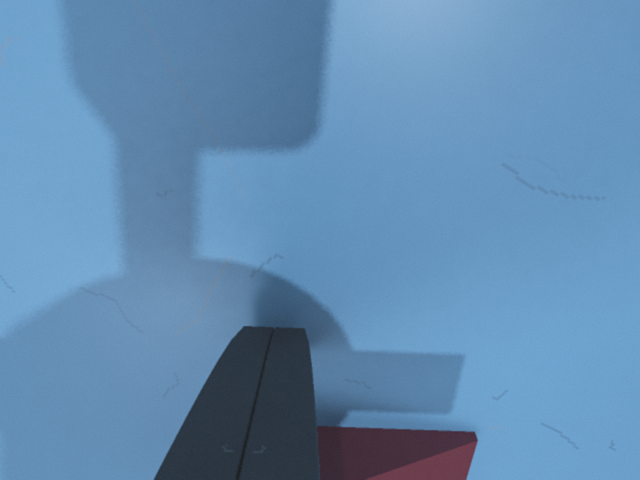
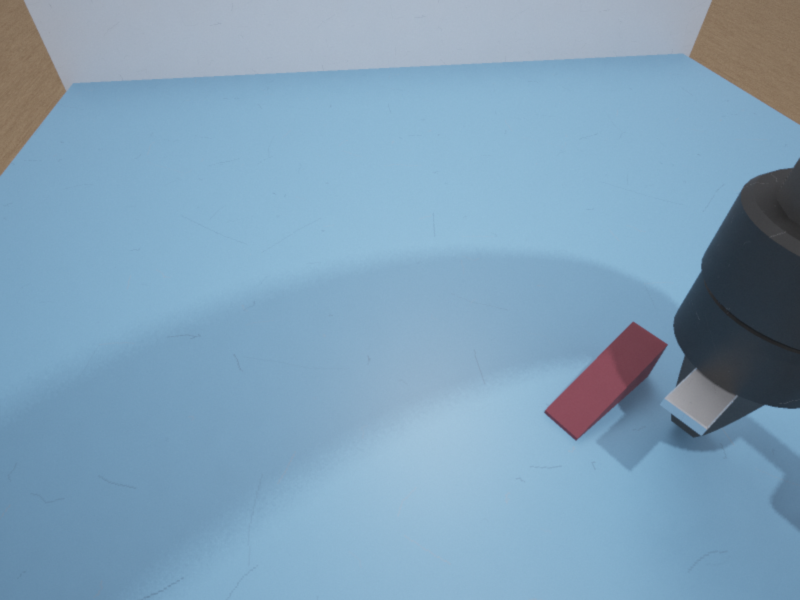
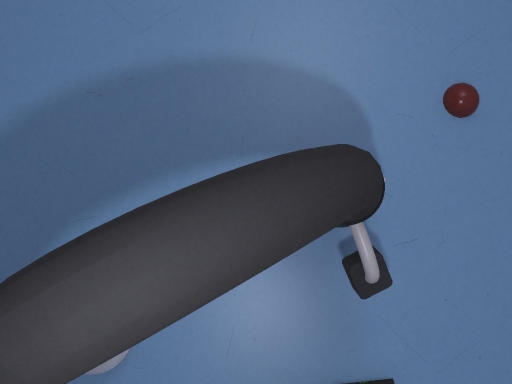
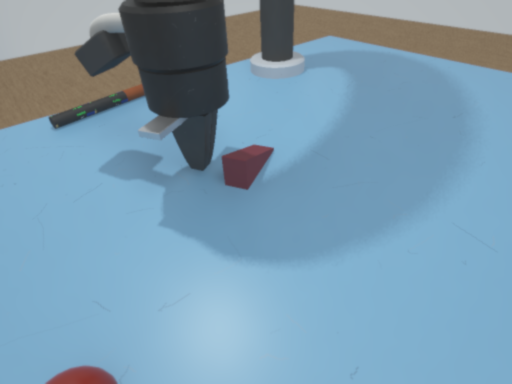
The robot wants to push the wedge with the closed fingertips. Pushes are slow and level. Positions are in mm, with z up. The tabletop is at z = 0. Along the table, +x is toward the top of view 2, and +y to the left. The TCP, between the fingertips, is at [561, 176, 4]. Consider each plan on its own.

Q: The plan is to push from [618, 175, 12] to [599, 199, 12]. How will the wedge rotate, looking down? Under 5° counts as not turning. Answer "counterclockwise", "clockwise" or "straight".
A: straight

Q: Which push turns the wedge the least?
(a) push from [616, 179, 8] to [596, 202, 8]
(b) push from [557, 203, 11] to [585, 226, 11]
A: (a)

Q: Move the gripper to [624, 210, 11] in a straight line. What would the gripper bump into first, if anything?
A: The wedge

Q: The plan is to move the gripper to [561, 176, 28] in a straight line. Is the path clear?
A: Yes.

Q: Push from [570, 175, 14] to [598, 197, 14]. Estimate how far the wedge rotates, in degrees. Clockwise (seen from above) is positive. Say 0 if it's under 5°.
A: -27

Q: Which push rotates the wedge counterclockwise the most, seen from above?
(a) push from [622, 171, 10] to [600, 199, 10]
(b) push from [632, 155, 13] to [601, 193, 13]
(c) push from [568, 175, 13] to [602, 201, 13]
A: (c)

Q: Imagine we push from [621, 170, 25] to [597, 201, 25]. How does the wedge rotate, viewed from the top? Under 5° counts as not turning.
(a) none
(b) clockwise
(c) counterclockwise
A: a

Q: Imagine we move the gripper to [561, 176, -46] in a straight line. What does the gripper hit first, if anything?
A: The table

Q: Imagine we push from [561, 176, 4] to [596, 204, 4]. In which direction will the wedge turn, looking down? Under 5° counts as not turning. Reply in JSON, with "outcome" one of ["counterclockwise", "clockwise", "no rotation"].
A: {"outcome": "counterclockwise"}

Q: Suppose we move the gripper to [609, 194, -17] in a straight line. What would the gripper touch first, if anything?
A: The table

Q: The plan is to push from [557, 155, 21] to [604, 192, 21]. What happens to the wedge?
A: It slides, and turns counterclockwise by about 30° (seen from above).

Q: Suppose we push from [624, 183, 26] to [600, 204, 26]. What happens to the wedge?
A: It slides along with almost no turn.

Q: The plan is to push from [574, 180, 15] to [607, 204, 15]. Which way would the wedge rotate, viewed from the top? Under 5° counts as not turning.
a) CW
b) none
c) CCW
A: c
